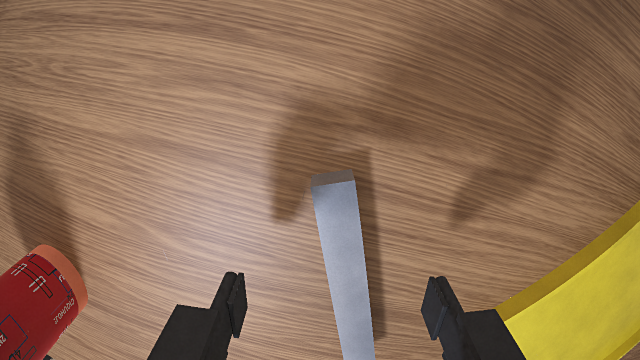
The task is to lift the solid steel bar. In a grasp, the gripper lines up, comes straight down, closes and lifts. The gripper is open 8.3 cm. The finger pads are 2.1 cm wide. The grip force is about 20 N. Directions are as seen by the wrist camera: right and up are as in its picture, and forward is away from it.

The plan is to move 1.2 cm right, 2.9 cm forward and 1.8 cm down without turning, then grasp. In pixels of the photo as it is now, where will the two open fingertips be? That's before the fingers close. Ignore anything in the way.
[280, 302] and [425, 303]

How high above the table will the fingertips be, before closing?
2.1 cm

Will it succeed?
No
